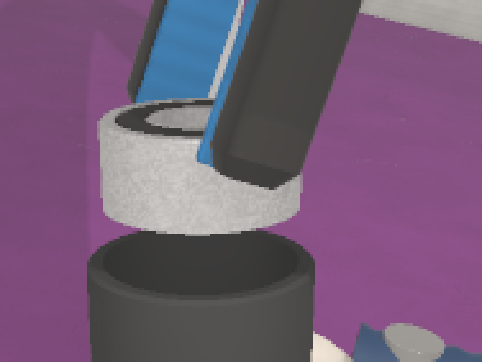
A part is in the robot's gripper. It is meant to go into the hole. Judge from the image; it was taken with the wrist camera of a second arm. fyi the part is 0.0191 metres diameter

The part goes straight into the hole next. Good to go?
Yes. It's lined up and straight, so slide it straight in.
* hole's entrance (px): [200, 258]
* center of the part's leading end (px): [201, 203]
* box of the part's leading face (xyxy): [102, 177, 300, 234]
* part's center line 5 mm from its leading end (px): [200, 152]
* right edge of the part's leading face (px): [299, 202]
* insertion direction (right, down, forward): [0.02, 0.92, 0.38]
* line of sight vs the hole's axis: 70°
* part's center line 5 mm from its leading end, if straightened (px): [200, 152]
